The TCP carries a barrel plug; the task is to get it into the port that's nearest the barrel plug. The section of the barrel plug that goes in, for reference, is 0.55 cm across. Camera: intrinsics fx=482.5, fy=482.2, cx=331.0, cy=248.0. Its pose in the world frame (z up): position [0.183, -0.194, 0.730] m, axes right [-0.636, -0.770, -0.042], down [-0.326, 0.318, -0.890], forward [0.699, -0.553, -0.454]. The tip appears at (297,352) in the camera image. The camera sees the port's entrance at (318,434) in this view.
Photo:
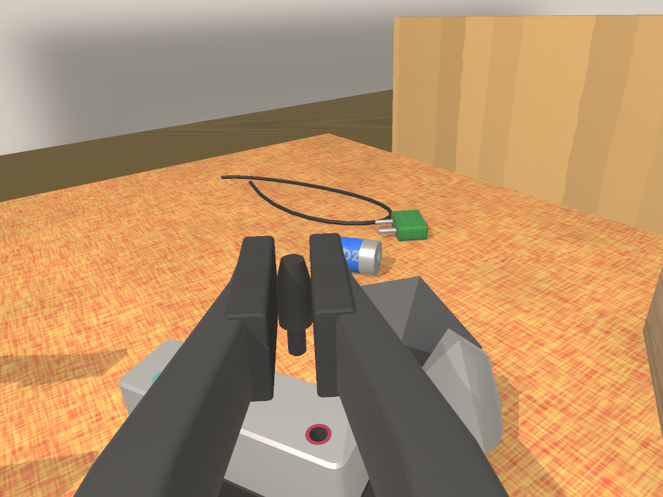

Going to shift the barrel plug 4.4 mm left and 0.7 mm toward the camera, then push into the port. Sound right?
Not yet. That move goes the wrong way. Move the barrel plug 4.4 mm right and 0.7 mm toward the camera. Then guide it straight in.

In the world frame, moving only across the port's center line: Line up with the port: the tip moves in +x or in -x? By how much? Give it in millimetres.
-x, 3.0 mm

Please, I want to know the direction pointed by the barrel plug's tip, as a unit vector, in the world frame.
[-0.01, 0.04, -1.00]

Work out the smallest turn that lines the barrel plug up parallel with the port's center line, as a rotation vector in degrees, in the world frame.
[-2, -1, 0]

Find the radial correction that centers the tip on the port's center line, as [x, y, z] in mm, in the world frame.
[-3.0, -3.3, 0.0]
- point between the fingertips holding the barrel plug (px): (293,270)
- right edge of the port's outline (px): (327,433)
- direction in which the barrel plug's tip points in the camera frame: [0.02, 0.91, 0.42]
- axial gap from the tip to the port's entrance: 34.5 mm
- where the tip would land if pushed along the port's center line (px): (305,434)
